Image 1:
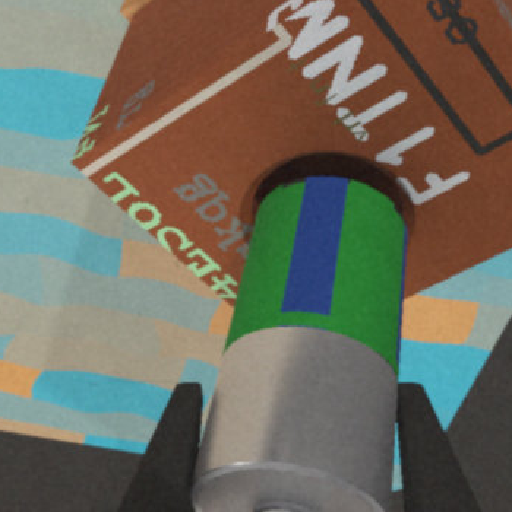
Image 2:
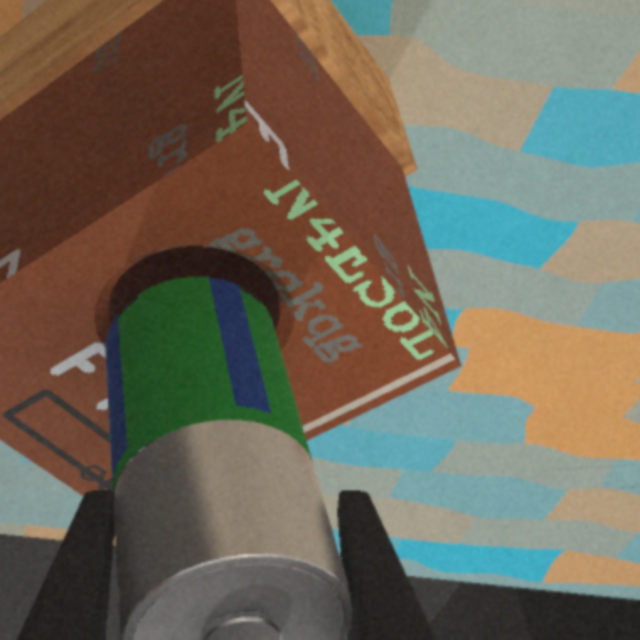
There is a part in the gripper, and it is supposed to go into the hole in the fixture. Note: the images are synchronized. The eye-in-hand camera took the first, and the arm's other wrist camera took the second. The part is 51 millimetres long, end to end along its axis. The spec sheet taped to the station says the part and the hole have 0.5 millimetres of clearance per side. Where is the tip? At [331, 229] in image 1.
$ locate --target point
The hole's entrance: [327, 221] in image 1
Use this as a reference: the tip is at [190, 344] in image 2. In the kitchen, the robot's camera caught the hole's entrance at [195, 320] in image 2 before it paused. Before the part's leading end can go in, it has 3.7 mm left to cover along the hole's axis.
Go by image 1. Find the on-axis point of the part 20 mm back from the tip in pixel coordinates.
[316, 324]
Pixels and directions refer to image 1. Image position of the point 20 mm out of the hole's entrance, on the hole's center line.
[326, 304]
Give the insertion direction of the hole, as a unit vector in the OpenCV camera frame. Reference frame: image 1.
[0.03, -0.60, 0.80]
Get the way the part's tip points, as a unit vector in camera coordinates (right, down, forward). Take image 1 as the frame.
[0.14, -0.68, 0.72]
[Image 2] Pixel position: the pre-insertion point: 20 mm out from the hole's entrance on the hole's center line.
[196, 422]
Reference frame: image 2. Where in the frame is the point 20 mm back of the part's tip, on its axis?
[206, 438]
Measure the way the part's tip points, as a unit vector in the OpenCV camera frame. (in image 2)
[-0.14, -0.55, 0.83]
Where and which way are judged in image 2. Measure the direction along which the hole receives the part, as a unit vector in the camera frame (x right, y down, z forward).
[-0.03, -0.64, 0.77]
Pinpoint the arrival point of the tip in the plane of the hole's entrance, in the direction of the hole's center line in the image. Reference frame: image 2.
[190, 327]
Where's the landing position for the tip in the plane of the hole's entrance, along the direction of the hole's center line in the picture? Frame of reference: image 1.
[331, 215]
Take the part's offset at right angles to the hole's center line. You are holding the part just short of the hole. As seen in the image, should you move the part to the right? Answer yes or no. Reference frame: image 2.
Yes
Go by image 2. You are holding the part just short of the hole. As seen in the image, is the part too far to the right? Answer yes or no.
No
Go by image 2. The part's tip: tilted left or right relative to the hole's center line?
left
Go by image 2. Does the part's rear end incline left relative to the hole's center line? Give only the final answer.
no
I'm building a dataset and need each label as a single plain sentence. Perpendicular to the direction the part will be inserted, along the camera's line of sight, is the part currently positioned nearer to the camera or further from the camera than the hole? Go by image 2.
It is positioned further from the camera.
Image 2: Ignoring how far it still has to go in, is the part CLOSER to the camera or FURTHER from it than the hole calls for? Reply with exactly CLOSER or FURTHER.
FURTHER
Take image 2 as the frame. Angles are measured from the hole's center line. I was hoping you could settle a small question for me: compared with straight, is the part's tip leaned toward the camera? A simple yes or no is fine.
No
